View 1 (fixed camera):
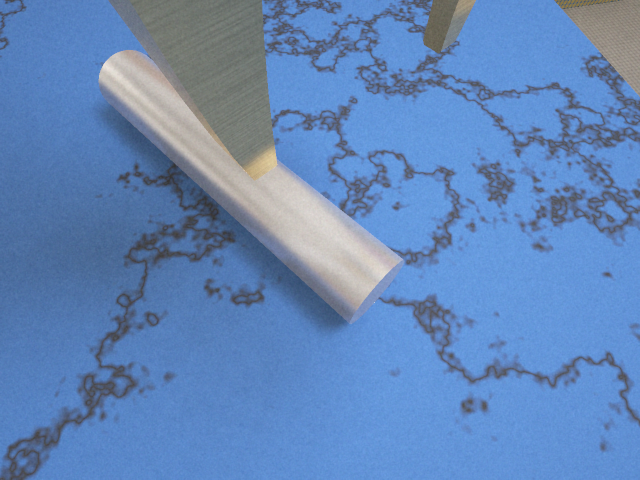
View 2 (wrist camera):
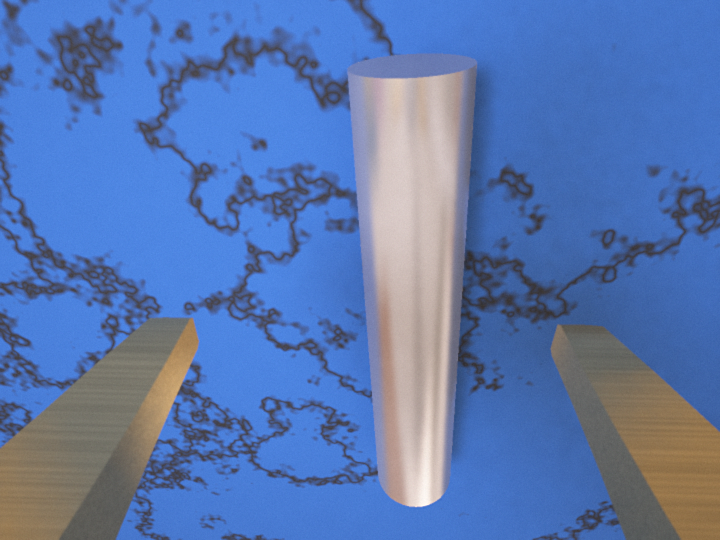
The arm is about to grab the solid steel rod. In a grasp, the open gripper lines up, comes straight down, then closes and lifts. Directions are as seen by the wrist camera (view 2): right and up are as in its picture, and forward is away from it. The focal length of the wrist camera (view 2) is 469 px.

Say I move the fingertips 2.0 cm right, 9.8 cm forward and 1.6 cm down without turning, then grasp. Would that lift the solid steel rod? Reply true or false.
false

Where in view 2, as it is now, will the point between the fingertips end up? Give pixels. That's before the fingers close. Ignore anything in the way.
(415, 340)

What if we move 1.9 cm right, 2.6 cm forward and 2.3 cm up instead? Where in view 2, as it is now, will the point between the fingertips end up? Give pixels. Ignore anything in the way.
(448, 226)

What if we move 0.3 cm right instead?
(386, 333)
